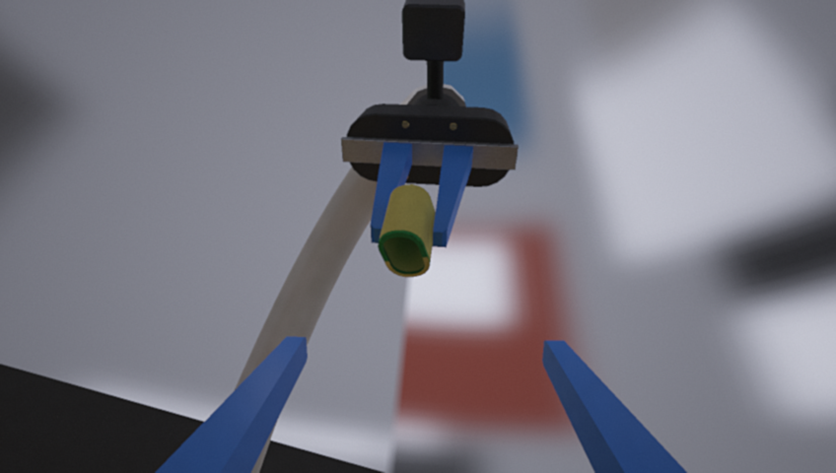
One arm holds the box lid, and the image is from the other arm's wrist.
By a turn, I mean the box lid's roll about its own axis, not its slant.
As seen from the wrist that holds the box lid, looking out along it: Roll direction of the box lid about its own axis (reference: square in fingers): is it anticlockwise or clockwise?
Clockwise

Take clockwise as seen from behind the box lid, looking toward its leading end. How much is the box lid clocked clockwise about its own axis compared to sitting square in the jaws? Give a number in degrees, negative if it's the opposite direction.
15

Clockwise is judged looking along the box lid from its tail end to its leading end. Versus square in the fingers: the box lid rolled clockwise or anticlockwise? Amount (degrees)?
15° clockwise

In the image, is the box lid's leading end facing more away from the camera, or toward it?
Toward

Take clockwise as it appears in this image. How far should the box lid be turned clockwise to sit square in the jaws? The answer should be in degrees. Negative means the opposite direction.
15
